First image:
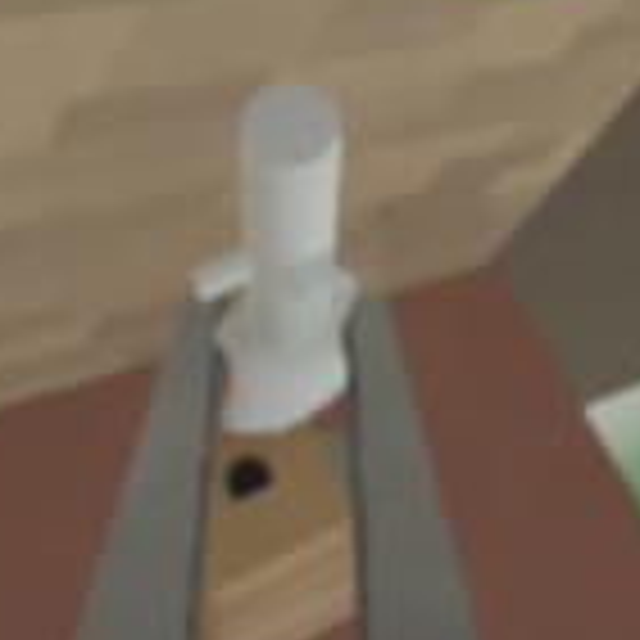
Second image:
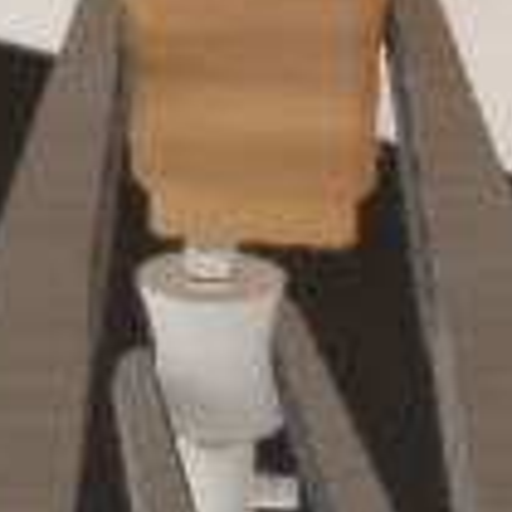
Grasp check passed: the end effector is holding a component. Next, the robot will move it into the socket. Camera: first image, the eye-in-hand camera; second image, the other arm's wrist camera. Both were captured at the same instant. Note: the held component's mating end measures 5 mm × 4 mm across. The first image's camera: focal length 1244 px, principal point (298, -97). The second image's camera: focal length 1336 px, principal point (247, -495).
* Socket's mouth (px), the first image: (248, 480)
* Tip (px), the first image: (285, 413)
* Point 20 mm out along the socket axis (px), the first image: (244, 403)
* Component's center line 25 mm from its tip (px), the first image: (287, 307)
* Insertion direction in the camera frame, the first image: [-0.01, 0.72, 0.69]
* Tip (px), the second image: (209, 240)
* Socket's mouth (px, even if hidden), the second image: (258, 155)
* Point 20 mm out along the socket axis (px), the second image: (259, 301)
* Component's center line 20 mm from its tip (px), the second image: (213, 383)
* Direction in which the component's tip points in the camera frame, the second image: [-0.01, -0.93, -0.36]
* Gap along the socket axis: 12.1 mm
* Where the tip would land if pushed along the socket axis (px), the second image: (207, 149)
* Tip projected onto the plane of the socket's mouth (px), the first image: (285, 458)

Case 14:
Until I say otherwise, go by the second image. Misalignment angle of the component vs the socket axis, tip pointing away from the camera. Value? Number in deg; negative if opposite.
+2

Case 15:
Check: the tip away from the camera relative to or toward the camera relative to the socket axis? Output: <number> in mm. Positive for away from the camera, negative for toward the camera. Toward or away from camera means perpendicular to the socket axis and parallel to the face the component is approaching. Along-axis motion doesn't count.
+0.7

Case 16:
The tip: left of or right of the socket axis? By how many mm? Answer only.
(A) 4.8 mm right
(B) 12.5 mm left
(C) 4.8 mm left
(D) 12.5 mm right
C

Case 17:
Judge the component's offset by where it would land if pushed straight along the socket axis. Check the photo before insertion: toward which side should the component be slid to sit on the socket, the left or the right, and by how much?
The right, 4.8 mm

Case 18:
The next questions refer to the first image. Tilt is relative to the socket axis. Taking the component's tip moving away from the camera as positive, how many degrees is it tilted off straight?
2°

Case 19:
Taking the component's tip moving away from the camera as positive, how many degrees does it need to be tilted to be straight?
-2°
